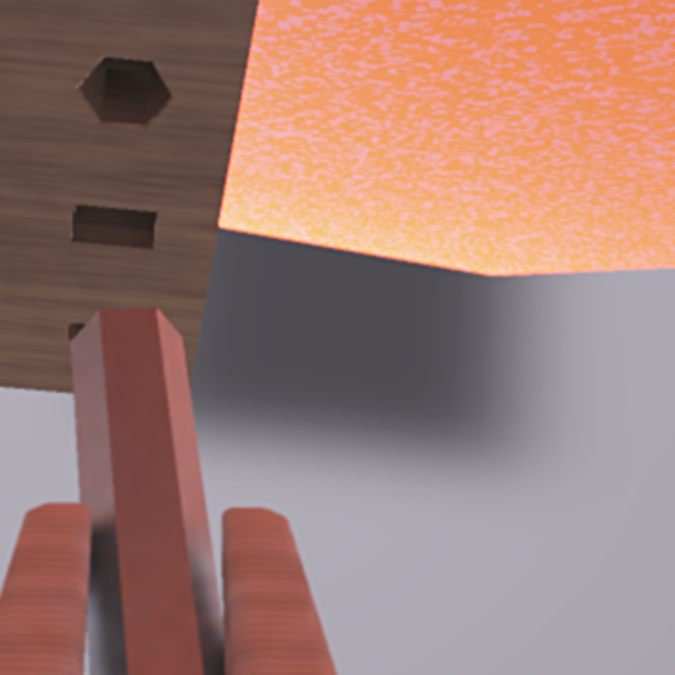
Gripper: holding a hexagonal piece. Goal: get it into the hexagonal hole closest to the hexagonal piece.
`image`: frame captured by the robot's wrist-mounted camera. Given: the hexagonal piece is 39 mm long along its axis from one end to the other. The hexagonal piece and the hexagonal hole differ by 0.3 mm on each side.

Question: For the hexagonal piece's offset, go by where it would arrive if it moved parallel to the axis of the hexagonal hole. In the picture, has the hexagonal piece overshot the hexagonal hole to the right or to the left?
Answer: It has overshot to the right.
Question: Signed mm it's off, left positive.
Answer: -2.4 mm
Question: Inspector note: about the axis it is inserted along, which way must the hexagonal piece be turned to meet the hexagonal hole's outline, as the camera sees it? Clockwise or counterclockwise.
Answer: clockwise
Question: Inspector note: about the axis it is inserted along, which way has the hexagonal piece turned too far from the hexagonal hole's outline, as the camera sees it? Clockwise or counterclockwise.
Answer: counterclockwise
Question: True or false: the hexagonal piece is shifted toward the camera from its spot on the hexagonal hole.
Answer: True
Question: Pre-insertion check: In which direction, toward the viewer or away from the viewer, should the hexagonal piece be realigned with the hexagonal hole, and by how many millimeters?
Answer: Away from the viewer, 2.0 mm
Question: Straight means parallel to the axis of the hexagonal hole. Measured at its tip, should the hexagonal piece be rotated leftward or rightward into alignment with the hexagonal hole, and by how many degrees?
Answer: Rightward, 8°
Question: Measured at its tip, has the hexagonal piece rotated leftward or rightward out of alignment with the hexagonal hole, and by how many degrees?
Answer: Leftward, 8°
